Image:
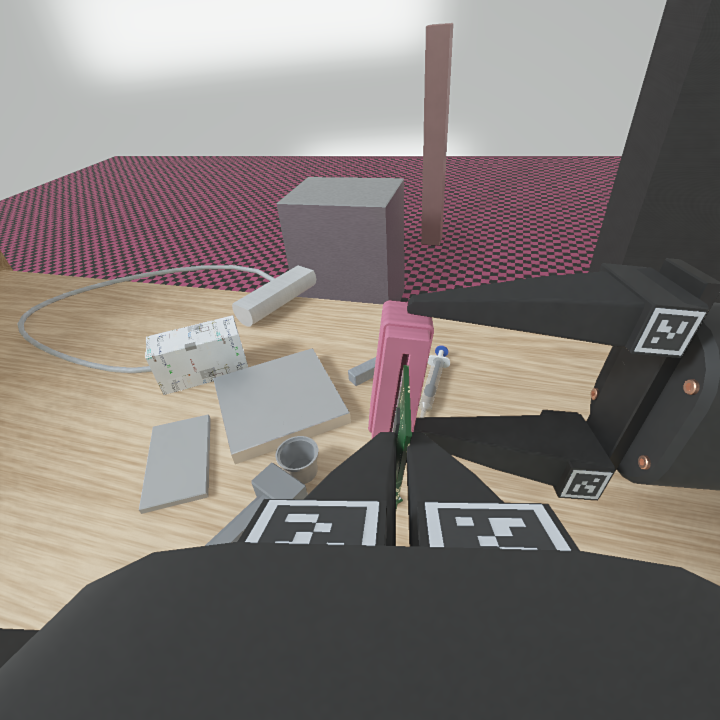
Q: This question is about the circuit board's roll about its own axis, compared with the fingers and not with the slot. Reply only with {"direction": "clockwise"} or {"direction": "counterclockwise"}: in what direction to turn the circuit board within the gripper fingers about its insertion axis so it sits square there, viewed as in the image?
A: {"direction": "counterclockwise"}
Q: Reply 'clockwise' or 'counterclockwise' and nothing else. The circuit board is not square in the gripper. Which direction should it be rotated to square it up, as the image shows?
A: counterclockwise
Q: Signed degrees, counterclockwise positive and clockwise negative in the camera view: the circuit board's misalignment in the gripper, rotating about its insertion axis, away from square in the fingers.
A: -9°
